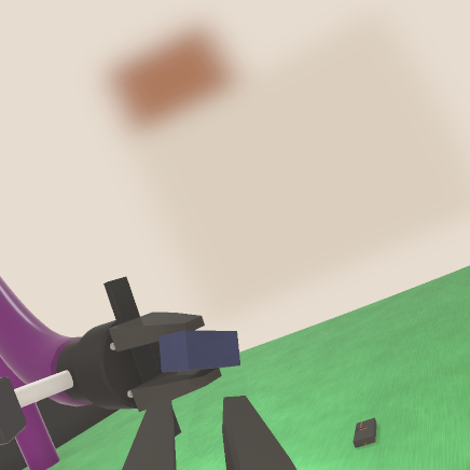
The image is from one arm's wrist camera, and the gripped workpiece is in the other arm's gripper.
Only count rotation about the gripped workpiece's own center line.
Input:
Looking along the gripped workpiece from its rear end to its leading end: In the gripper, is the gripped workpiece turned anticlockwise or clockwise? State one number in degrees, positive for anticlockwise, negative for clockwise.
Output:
18
